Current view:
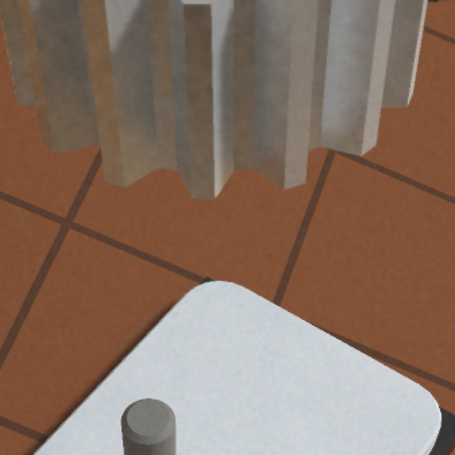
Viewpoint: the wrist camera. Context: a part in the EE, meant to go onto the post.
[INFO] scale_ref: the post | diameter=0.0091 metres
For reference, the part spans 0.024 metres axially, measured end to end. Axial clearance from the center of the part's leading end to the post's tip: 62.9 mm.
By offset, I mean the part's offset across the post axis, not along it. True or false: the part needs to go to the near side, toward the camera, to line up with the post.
True

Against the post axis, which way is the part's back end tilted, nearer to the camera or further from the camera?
further

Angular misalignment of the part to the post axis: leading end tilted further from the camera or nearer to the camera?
nearer

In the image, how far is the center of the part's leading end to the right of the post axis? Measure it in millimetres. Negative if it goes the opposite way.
9.8

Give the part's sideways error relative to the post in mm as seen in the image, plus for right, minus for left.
+9.8 mm

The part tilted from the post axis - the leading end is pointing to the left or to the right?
right

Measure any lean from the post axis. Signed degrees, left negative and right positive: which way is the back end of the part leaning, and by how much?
-1.9°
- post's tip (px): x=148, y=417
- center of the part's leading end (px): x=213, y=59
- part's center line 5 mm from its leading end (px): x=212, y=23
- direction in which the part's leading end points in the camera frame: [0.05, 0.58, 0.81]
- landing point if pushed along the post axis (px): x=206, y=363
